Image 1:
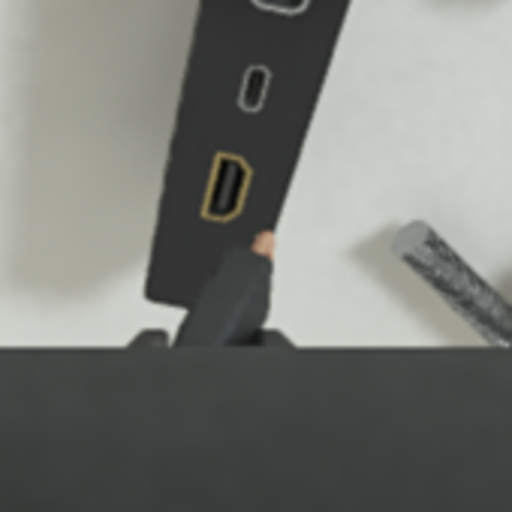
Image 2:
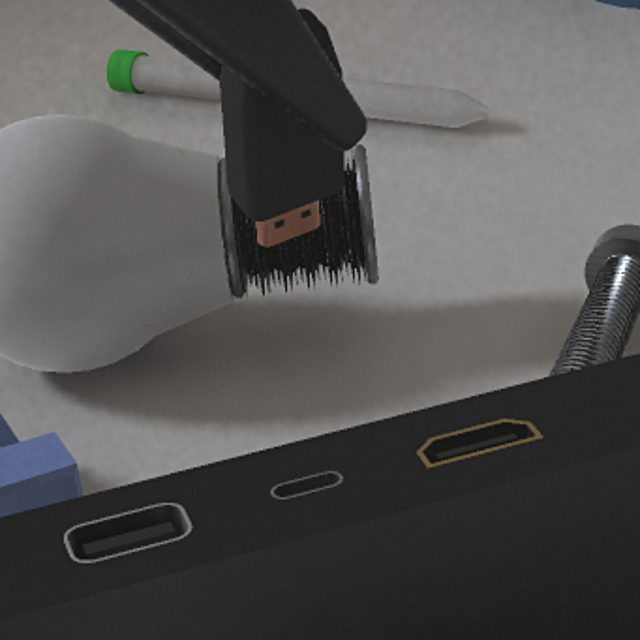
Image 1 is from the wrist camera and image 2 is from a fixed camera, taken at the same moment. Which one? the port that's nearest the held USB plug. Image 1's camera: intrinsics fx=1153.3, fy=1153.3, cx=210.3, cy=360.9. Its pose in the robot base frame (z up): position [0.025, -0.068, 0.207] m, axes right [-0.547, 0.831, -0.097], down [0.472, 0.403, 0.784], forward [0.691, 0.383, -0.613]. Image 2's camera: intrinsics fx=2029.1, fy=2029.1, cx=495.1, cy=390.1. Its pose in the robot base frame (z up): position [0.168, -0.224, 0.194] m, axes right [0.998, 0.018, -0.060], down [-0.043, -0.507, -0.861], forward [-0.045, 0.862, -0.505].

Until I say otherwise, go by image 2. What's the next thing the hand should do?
Tilt the held USB plug's tail end 3° left and 18° to the far side, pivoting on its tip. Roll it 10° clockwise, as seen from its tail end. Shift the held USB plug 1.7 mm left and 5.7 mm to the near side. Then push it straight in.
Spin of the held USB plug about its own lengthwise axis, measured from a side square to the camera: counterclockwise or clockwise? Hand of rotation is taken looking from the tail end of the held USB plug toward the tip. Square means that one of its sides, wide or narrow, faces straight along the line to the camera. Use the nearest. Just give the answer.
counterclockwise
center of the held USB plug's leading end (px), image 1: (267, 251)
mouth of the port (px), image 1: (254, 88)
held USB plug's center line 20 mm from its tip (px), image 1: (214, 339)
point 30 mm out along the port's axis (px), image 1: (239, 217)
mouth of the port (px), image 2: (306, 485)
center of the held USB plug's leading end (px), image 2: (288, 232)
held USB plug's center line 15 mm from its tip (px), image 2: (284, 139)
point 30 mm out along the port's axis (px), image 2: (280, 276)
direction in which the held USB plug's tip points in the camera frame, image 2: [-0.04, 0.67, 0.74]
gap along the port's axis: 33.0 mm
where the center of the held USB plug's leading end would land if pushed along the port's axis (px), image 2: (316, 460)
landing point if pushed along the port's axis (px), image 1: (280, 108)
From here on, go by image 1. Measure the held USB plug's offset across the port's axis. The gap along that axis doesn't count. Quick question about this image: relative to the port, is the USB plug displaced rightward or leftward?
It's displaced rightward.
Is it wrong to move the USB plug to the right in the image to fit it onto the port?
Yes
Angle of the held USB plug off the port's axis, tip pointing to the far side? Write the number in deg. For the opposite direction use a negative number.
4
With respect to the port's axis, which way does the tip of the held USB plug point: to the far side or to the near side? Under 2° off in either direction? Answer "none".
far side
